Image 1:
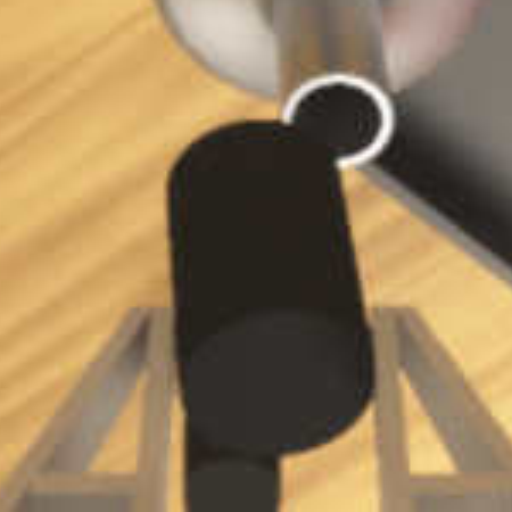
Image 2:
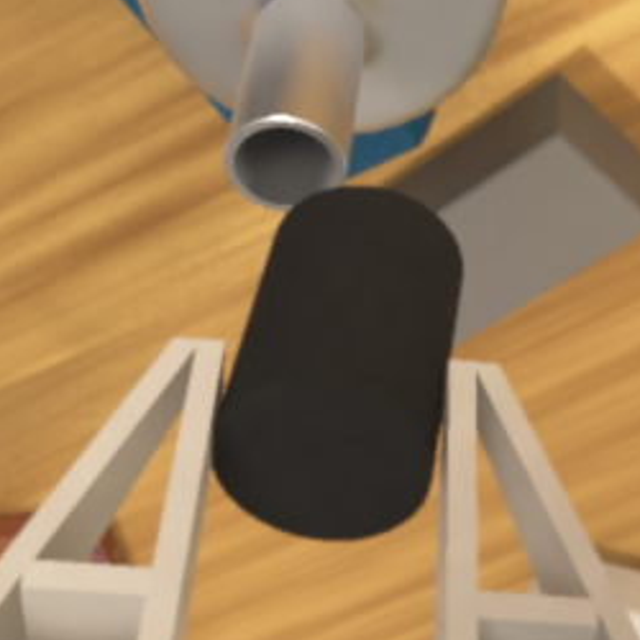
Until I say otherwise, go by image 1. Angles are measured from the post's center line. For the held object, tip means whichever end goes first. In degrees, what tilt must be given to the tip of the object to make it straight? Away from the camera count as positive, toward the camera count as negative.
+4°

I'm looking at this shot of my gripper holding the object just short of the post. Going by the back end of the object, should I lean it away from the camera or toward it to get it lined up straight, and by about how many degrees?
Toward the camera, 4°

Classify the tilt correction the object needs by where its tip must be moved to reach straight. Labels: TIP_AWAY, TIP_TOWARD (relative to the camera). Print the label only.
TIP_AWAY

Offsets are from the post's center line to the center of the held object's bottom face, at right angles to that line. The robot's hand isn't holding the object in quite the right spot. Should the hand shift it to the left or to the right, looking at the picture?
It should shift it to the right.

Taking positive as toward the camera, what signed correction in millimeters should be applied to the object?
-1.0 mm

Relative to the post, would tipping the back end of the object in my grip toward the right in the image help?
No

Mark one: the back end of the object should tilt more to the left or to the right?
left
